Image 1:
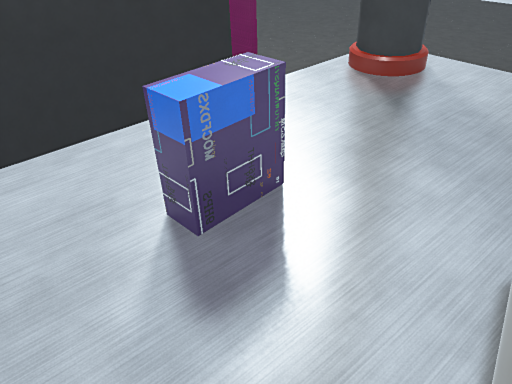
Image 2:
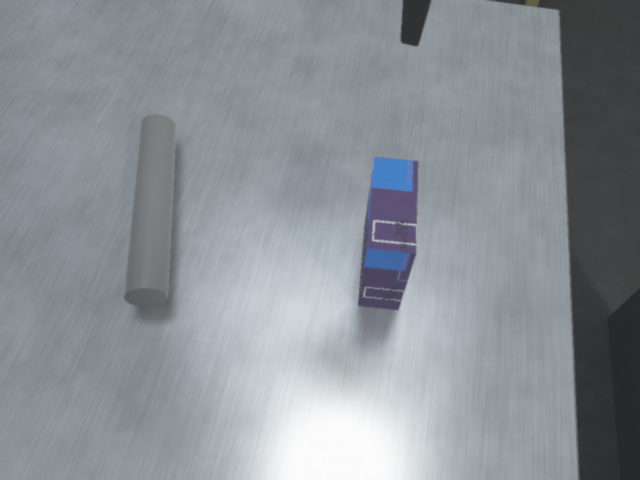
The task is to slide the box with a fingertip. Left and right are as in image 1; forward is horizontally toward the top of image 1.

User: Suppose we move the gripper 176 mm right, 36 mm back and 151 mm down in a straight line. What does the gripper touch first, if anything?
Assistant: Nothing
